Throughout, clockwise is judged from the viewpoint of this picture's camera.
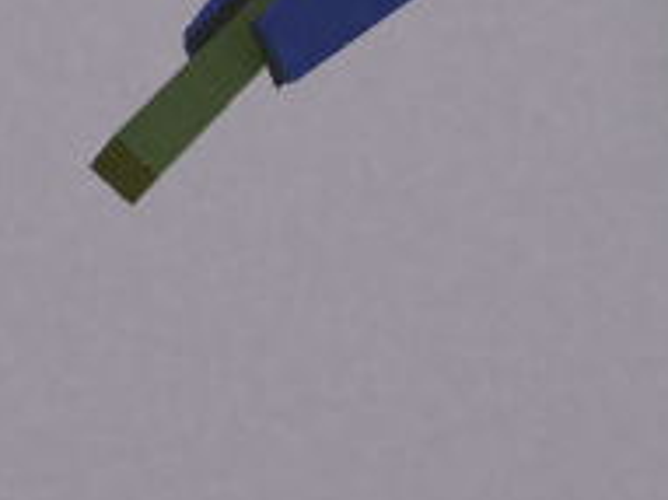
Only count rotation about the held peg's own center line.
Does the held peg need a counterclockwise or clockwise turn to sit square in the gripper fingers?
clockwise
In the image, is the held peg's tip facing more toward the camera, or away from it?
toward
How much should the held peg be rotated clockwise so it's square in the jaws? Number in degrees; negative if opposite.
32
